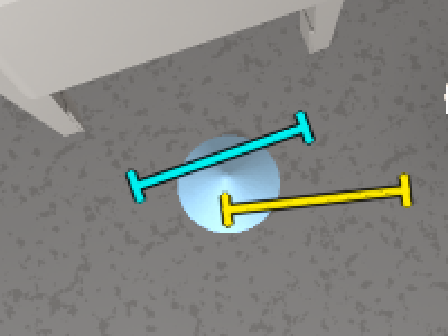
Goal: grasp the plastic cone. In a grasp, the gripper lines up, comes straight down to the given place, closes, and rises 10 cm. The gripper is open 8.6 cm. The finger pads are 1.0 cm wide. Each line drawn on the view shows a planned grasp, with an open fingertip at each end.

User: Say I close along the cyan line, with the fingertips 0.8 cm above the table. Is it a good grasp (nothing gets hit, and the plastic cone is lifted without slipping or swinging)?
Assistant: No
